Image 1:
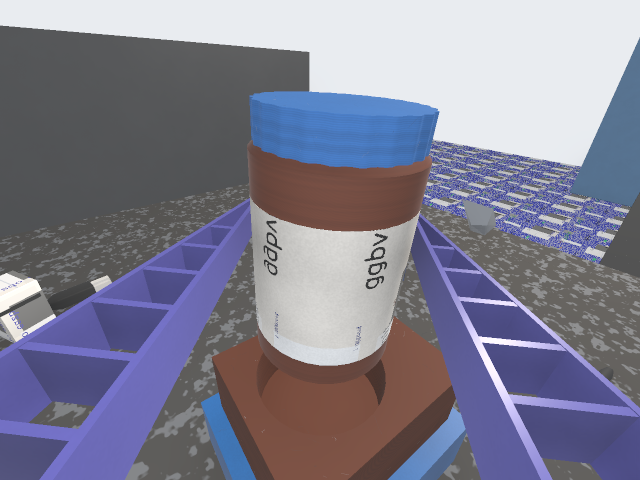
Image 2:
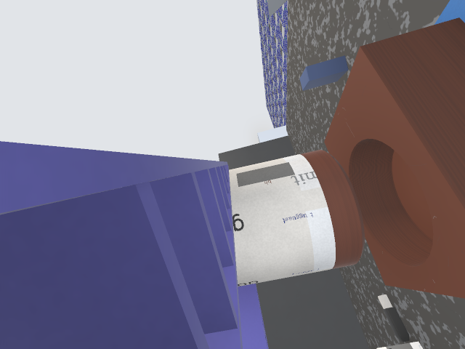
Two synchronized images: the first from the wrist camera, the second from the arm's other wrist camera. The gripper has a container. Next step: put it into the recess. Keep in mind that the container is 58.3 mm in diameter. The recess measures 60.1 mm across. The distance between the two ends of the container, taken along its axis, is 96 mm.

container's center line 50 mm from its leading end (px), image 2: (239,223)
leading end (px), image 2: (334,204)
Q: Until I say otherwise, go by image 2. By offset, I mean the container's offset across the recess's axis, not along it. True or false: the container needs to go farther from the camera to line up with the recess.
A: False
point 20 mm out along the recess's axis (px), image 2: (337,209)
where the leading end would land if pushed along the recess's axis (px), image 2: (371,195)
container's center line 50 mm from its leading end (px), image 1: (331,234)
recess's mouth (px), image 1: (321,368)
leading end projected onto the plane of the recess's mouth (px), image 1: (320,357)
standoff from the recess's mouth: 18.8 mm
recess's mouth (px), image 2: (379,200)
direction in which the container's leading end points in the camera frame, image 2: [0.97, -0.22, -0.07]
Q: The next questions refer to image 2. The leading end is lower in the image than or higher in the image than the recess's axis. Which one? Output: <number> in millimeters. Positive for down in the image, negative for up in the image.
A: -2.9
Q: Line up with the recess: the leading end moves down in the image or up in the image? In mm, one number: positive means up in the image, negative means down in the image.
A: -2.9
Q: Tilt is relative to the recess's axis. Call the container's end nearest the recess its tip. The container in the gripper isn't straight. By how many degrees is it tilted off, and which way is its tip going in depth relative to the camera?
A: 2.0°, tip away from the camera
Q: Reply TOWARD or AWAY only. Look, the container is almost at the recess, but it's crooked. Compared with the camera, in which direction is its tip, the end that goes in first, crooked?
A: AWAY
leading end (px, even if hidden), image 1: (322,328)
